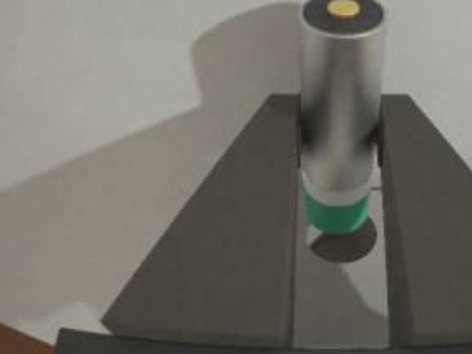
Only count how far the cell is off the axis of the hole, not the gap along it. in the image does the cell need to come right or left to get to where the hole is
right

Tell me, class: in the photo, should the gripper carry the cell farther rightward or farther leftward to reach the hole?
It should carry it farther rightward.

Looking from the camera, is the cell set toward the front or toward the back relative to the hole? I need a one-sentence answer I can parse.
It is set toward the back.
